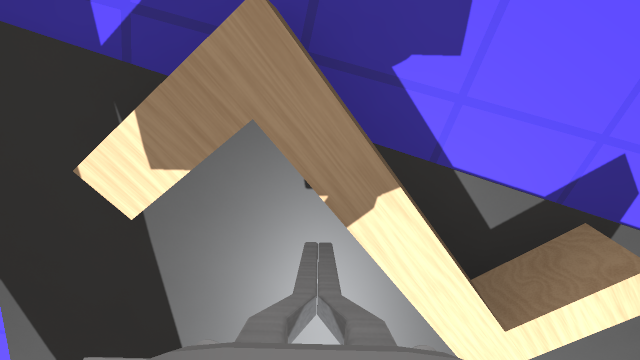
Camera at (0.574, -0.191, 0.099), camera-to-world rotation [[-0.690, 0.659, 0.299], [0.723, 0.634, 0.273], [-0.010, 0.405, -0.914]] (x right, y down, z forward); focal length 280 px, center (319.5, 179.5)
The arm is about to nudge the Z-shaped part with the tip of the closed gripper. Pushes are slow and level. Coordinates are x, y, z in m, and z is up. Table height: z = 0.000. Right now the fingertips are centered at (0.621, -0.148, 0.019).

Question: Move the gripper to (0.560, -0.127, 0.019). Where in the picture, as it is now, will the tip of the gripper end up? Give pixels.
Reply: (503, 174)

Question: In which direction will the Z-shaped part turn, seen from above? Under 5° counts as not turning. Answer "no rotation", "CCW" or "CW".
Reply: CW
